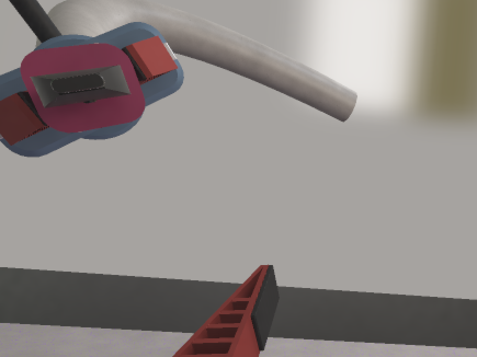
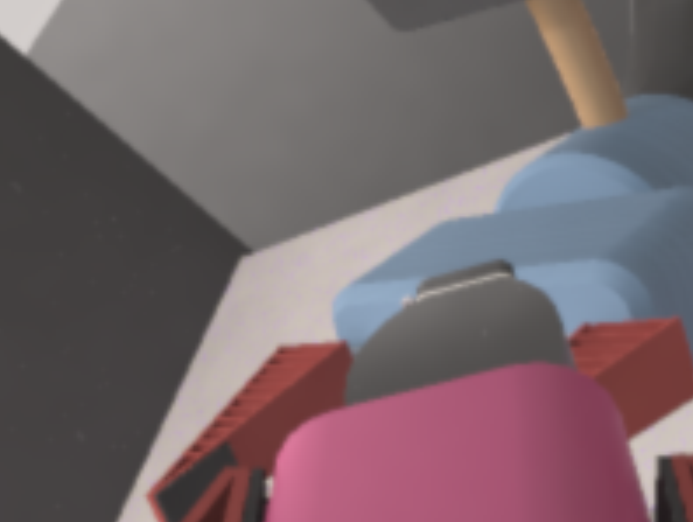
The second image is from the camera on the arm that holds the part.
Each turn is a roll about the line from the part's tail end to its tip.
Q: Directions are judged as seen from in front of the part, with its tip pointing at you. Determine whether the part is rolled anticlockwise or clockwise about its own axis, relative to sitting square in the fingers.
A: clockwise
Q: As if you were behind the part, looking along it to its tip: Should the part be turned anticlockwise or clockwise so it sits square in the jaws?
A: clockwise
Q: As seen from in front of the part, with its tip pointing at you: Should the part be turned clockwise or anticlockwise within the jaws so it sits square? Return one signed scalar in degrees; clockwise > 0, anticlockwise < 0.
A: -15.6
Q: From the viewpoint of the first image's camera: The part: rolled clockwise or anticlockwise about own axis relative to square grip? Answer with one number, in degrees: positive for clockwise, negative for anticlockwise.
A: 15.6
